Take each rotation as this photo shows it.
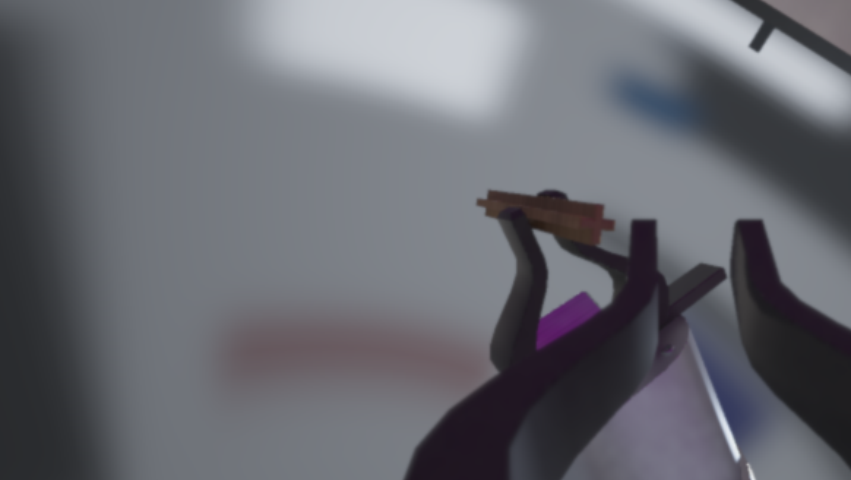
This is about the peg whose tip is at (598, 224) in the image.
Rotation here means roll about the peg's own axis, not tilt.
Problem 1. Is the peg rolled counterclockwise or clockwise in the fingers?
clockwise
